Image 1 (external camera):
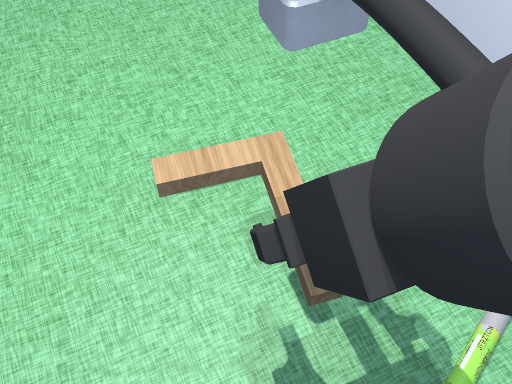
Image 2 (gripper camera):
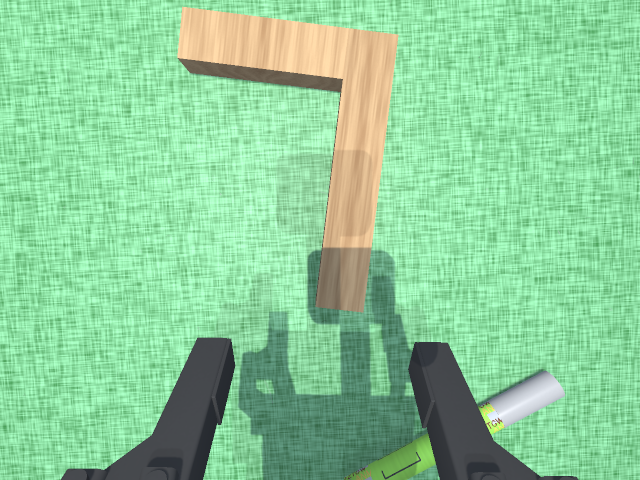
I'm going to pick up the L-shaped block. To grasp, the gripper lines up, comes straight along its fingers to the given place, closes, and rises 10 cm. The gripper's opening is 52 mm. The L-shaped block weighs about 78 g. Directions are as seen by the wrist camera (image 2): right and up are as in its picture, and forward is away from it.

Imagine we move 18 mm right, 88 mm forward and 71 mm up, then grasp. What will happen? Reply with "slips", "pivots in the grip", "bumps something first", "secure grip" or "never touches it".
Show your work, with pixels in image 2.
Open fingertips: (306, 169) and (402, 171)
Their height above the table: 24 mm
Way in: clear.
Between the pads: nothing. They close 2 mm short of it.
Answer: never touches it

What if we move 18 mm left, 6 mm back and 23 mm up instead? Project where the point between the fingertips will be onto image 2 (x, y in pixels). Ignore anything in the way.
(255, 278)

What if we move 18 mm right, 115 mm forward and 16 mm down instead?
(351, 320)

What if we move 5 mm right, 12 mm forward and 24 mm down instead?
(337, 415)

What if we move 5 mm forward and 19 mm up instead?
(322, 287)
